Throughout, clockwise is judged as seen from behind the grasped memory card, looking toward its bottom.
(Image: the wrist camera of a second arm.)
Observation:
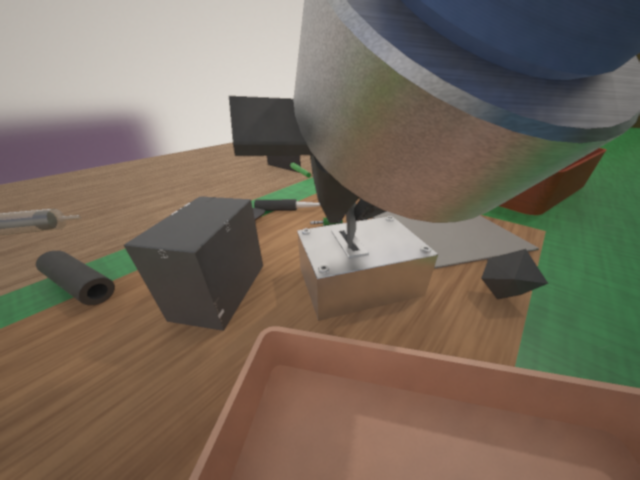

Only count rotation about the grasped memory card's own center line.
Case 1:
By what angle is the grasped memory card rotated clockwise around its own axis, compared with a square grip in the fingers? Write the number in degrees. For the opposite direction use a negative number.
32
